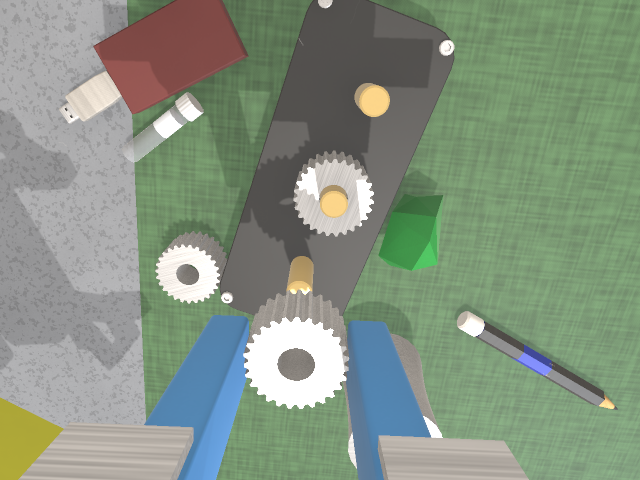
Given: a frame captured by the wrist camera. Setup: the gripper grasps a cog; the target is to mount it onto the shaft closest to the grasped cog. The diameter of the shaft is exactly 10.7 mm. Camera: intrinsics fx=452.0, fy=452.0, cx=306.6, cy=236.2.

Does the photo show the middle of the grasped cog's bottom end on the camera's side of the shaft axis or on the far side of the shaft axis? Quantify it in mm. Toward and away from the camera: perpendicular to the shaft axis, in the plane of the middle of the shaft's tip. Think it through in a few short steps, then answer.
Leading end at [298, 332], shaft at [299, 293]
Gap along the axis ≈ 33.6 mm
Pushed straight on, it lands at [303, 287]
Its miss has a component of 6.5 px towards the camera
Scale that way ≈ 2.19 px/mm
Offset = 6.5 / 2.19 = 3.0 mm
So: Camera's side, 3.0 mm
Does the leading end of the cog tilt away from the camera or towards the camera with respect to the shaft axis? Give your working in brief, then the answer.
If it were straight, the cog would be seen about 33° from end-on
It's seen about 30° from end-on
Its tail end leans 33 - 30 = 3° towards the camera, so its leading end points away from the camera
So: Away
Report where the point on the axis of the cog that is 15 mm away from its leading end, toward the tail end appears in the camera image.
[296, 357]
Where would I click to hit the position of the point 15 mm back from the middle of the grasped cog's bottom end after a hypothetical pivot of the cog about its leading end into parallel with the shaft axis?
[296, 359]
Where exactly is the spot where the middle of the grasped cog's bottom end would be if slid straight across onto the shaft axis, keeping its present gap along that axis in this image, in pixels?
[294, 339]
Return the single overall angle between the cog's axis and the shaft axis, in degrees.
2 degrees
